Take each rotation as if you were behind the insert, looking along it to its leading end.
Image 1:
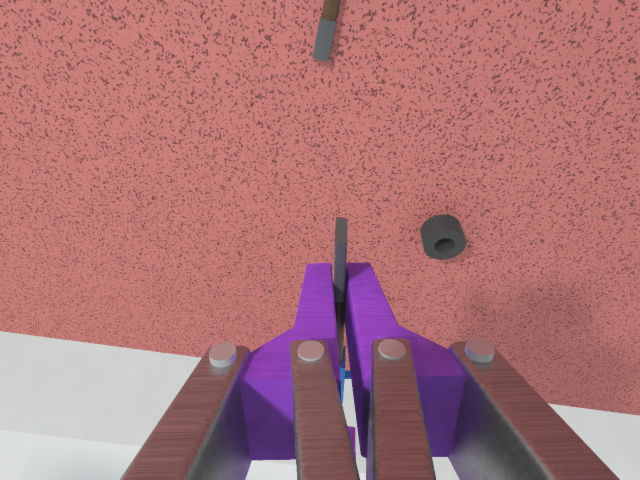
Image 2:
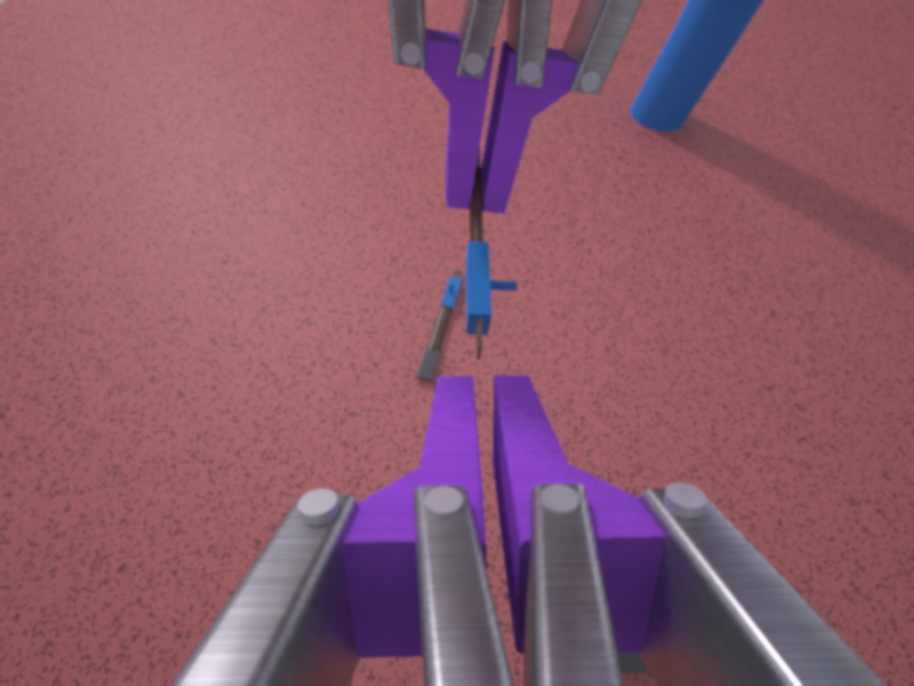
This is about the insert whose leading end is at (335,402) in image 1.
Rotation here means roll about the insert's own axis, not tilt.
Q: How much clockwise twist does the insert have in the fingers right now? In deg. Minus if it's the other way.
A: 4.7
